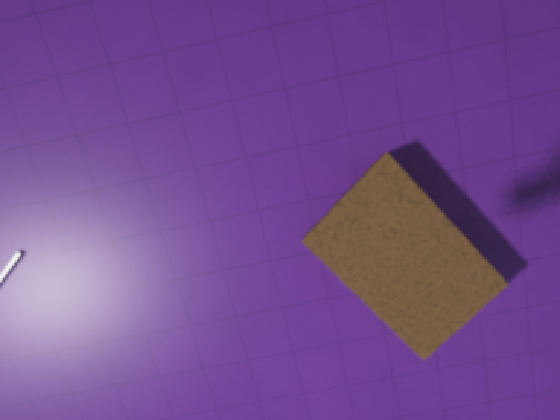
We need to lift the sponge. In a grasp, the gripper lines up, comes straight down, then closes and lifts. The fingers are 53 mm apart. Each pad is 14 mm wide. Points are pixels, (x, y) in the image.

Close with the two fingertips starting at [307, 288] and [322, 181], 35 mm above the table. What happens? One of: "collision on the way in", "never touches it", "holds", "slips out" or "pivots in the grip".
never touches it
